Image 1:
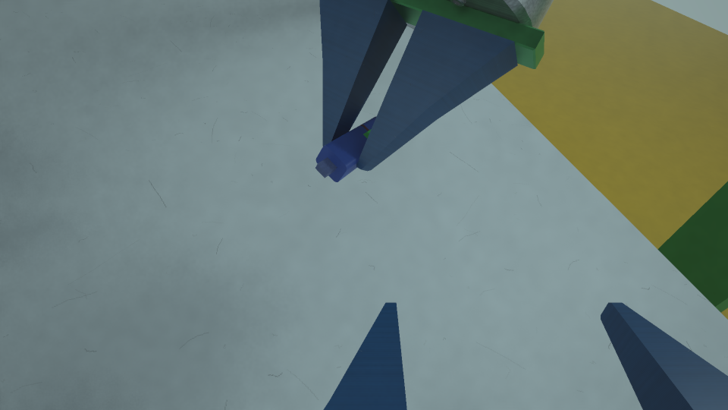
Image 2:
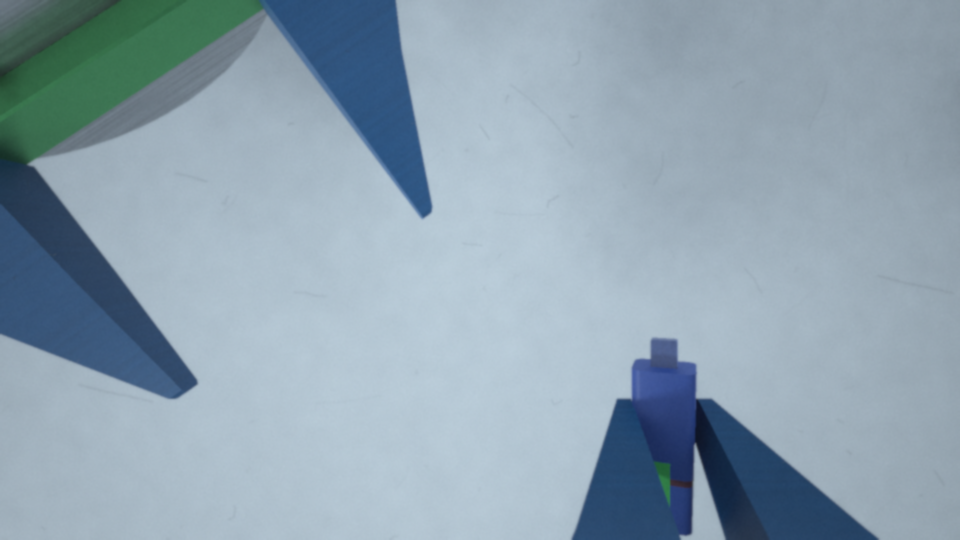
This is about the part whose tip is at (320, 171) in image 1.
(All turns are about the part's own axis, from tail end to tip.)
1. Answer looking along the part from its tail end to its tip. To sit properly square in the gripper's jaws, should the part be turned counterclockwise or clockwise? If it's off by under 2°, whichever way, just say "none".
Clockwise
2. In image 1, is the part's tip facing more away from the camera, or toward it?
Toward
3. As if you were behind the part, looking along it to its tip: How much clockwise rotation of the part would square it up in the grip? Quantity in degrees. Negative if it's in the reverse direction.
23
